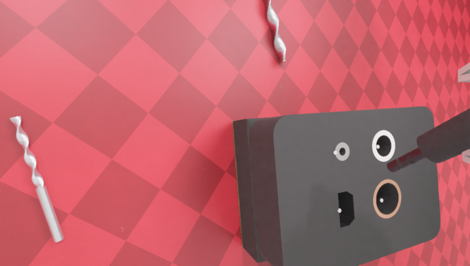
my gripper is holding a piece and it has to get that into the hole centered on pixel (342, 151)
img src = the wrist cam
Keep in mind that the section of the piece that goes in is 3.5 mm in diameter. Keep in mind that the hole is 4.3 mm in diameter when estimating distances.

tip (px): (390, 168)
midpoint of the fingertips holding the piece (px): (466, 115)
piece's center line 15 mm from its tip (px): (433, 147)
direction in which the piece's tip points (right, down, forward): [-0.30, 0.51, 0.81]
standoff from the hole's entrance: 43.1 mm
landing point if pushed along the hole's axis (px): (308, 157)
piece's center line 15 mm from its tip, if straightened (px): (441, 174)
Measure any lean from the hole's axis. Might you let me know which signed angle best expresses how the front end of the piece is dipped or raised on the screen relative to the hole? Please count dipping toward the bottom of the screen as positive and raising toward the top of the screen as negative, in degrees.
+30°
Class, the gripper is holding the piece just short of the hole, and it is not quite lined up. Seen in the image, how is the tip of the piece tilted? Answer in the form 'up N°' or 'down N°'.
down 30°
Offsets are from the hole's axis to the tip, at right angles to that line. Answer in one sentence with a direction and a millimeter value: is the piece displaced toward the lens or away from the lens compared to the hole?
It is displaced 21.1 mm toward the lens.
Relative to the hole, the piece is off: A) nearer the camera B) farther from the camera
A
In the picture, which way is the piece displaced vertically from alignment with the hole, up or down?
Down
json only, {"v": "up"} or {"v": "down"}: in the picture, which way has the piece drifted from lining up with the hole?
{"v": "down"}
